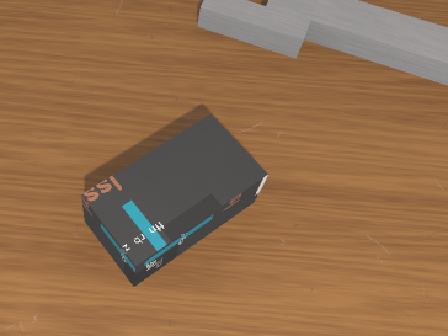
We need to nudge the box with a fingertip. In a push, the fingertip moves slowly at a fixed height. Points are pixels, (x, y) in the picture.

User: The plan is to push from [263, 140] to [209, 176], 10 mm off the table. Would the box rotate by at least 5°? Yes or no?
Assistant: No

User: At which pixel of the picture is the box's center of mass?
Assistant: [173, 198]

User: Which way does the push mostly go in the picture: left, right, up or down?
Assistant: left
